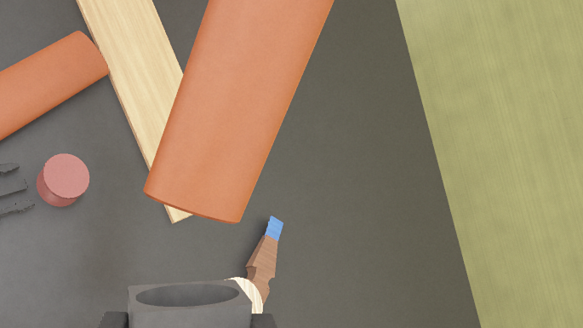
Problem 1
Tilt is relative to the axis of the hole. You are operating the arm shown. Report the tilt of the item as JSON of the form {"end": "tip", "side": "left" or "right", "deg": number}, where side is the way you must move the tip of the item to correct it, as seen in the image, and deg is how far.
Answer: {"end": "tip", "side": "right", "deg": 19}
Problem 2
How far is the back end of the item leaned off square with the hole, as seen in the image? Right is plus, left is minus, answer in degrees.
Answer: 19°
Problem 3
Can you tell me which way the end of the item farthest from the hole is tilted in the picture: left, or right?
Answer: Right
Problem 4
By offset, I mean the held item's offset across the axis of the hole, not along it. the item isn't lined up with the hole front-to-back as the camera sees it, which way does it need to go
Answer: back, away from the camera
